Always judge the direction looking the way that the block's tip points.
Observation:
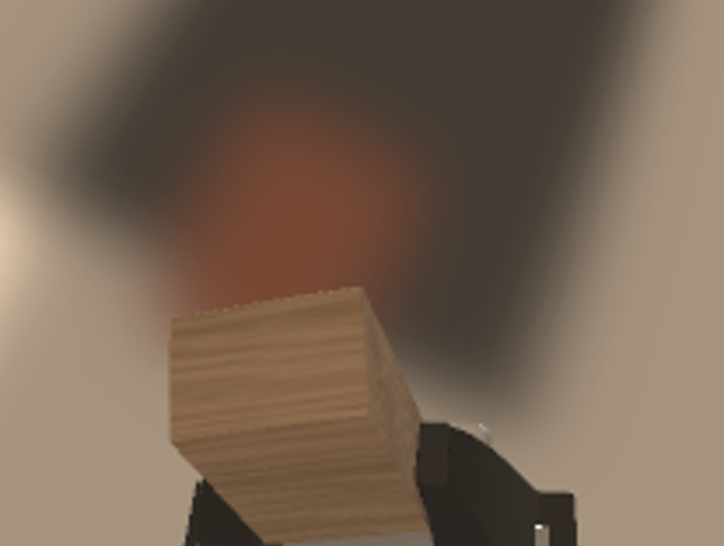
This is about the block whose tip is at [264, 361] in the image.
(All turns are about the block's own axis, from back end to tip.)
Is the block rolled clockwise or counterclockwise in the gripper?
clockwise
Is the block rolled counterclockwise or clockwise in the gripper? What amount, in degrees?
7° clockwise
